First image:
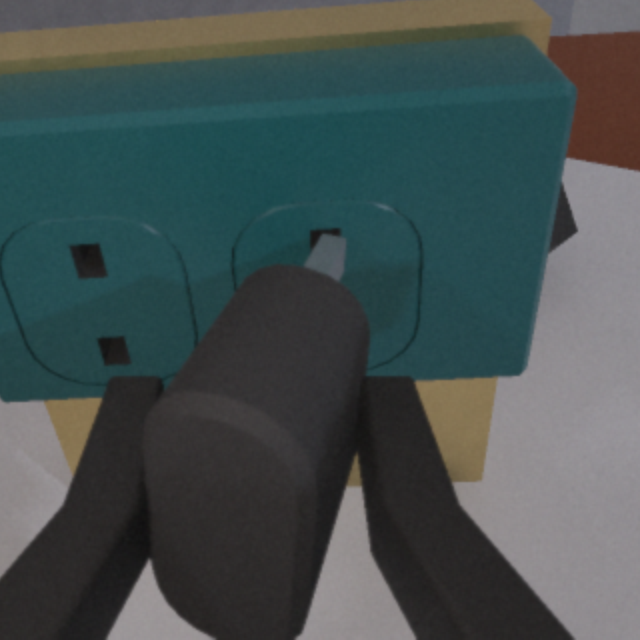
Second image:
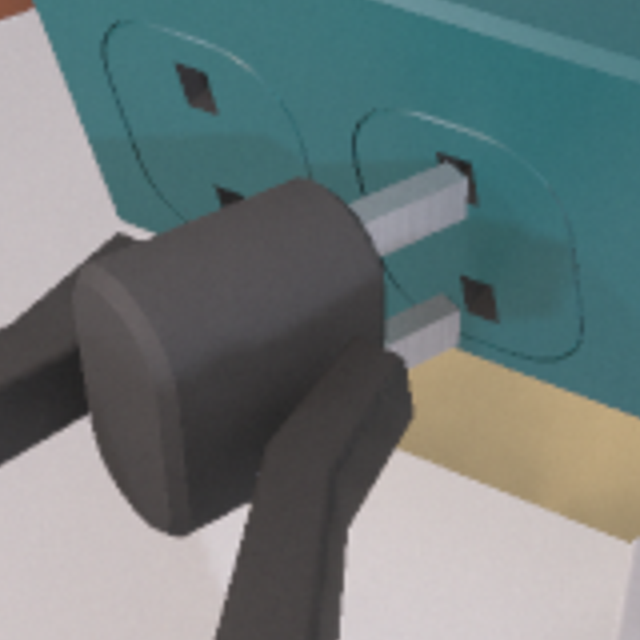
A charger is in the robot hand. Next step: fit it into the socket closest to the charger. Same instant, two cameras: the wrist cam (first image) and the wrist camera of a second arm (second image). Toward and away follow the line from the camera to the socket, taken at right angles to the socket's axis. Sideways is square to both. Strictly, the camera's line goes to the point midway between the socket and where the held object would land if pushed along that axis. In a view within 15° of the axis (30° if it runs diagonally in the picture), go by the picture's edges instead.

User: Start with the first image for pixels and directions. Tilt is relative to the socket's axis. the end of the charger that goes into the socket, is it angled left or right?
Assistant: right
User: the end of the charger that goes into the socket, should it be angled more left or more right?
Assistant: left
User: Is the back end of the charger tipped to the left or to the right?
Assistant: left
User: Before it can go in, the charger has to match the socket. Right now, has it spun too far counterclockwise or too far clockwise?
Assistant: clockwise
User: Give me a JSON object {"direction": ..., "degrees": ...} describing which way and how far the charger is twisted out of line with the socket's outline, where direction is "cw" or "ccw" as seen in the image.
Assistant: {"direction": "cw", "degrees": 5}
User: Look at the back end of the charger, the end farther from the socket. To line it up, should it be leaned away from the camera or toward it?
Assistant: Away
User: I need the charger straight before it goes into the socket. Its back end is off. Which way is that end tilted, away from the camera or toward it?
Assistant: Toward the camera.
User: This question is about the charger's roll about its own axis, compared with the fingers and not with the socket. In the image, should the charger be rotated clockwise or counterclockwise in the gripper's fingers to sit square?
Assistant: counterclockwise
